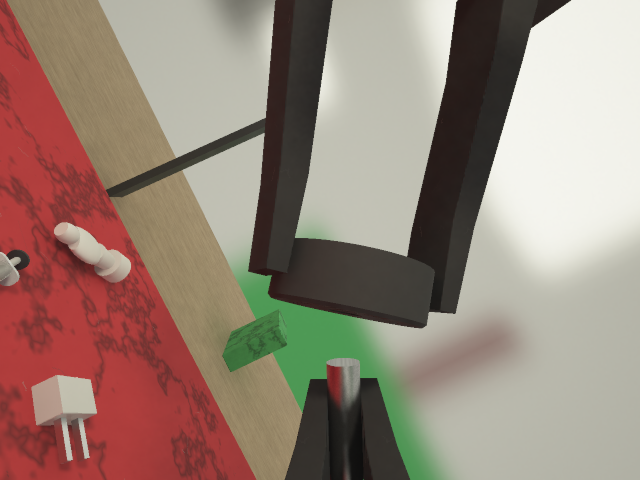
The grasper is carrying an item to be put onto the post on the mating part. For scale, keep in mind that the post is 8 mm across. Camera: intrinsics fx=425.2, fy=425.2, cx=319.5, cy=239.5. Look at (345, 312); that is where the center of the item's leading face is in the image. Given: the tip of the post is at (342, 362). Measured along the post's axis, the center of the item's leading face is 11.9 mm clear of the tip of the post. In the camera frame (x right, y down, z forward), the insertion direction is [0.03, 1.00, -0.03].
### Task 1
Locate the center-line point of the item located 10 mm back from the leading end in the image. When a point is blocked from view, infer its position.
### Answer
(352, 271)

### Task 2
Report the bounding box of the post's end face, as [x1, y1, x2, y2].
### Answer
[326, 357, 359, 366]

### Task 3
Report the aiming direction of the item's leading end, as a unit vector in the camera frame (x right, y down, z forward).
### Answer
[-0.20, 0.96, -0.19]

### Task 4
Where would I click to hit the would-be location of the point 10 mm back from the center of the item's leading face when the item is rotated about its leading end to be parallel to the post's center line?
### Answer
(343, 270)

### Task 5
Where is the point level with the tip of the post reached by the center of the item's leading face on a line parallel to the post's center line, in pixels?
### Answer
(346, 364)

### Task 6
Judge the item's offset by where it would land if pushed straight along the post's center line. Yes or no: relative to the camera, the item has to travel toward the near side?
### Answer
No

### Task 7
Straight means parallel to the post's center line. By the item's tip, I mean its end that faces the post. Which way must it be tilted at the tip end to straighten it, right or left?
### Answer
right

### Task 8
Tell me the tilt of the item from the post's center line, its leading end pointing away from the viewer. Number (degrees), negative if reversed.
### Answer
-10

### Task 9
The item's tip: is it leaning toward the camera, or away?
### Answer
toward

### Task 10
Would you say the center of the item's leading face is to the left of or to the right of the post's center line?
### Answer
right

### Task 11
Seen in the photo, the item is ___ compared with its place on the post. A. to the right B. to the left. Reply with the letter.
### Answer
A
